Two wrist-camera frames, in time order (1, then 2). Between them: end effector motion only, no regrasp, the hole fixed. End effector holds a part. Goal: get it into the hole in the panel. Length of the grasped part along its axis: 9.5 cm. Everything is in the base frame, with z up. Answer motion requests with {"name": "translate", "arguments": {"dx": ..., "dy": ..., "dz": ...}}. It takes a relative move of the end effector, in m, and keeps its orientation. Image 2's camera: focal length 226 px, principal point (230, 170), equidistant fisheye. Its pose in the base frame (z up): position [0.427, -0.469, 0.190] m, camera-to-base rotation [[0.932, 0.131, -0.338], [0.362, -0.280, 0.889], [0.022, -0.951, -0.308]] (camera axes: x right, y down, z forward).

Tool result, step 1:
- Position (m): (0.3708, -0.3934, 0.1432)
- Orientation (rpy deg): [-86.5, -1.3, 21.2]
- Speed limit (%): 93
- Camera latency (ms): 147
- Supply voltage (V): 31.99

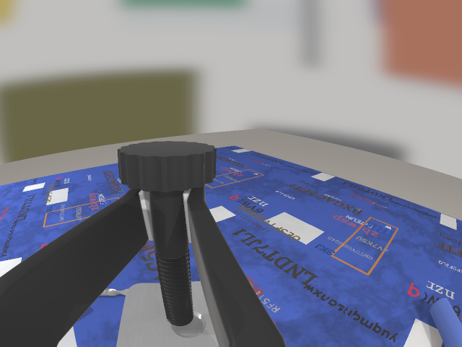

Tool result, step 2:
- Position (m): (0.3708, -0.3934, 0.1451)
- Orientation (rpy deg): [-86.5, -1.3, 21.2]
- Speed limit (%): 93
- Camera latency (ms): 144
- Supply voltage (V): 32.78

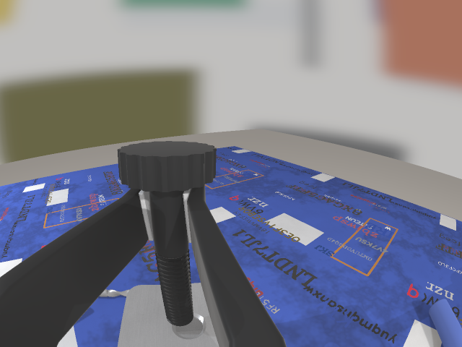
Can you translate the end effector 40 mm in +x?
{"name": "translate", "arguments": {"dx": 0.0400, "dy": 0.0000, "dz": 0.0000}}

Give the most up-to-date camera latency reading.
144 ms
